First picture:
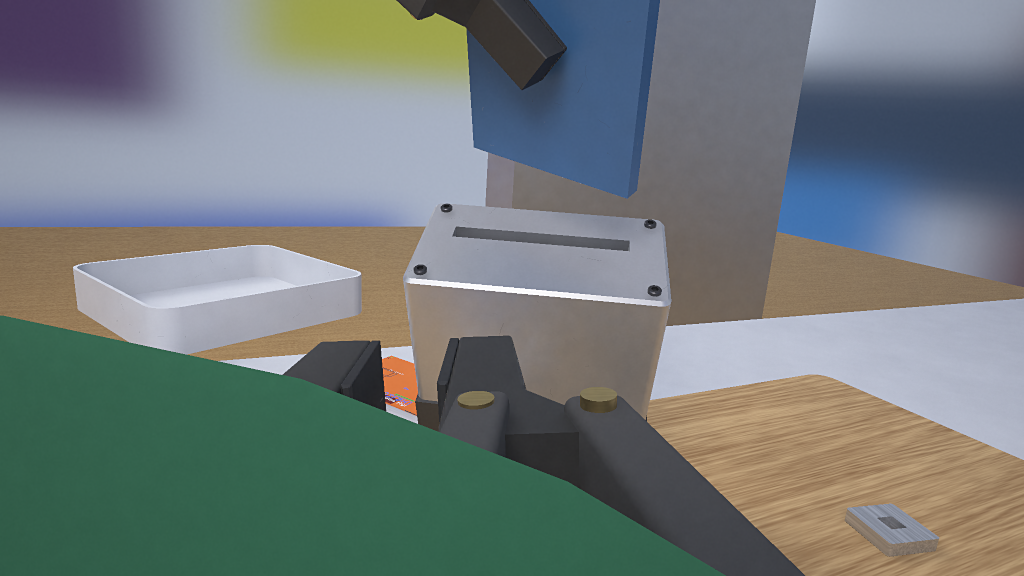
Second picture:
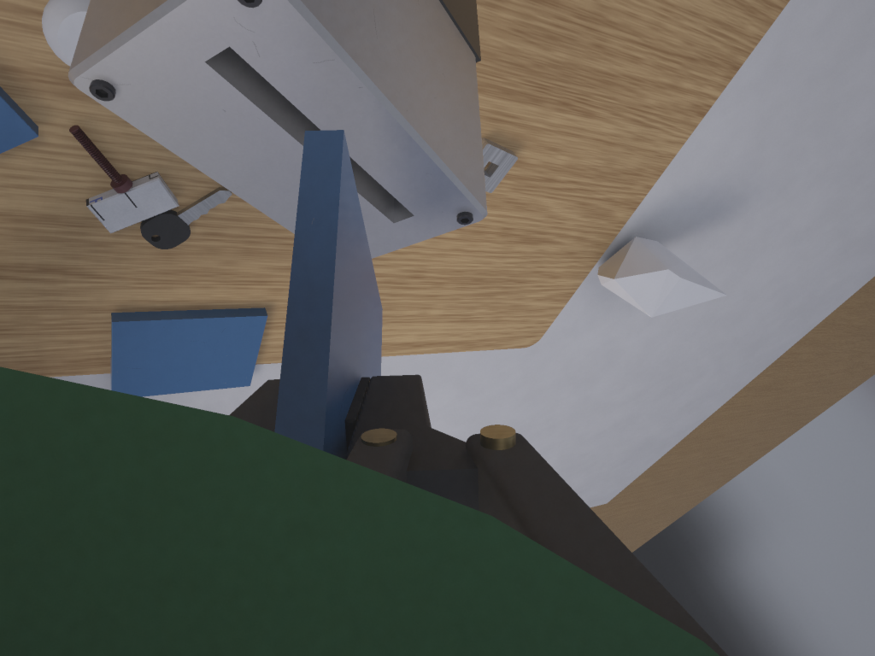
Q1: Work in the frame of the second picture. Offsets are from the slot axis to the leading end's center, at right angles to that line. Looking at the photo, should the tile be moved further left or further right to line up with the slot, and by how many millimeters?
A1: Further left, 6.2 mm
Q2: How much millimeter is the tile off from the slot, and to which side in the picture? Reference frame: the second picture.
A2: 6.2 mm to the right
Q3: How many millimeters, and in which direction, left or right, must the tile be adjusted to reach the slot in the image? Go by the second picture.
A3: 6.2 mm, left
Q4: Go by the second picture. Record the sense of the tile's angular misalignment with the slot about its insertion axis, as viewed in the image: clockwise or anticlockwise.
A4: clockwise
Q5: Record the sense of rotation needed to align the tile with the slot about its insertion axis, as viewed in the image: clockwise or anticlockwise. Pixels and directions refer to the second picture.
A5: anticlockwise
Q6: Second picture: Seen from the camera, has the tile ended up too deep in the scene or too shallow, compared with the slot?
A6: Too shallow
